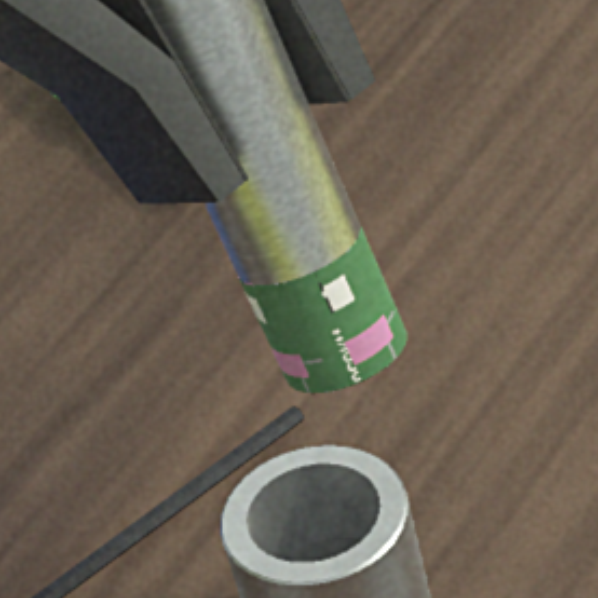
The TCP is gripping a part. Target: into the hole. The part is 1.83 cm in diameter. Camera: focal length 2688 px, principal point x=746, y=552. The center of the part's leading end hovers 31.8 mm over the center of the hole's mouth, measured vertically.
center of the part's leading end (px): x=347, y=358
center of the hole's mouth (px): x=313, y=512
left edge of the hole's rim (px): x=247, y=528
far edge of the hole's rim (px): x=302, y=466
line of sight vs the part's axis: 64°
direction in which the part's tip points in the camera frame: [0.29, 0.79, 0.55]
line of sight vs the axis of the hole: 44°
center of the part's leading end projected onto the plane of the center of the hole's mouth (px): x=384, y=509
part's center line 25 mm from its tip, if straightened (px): x=315, y=225
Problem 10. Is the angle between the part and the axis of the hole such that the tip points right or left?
right
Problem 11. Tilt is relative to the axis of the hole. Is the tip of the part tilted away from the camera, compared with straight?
No
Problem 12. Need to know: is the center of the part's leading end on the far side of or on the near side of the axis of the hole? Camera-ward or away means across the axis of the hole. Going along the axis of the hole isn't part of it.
near side
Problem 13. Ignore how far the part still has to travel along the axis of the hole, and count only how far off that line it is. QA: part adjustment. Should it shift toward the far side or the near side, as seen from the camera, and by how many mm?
Far side, 3.0 mm
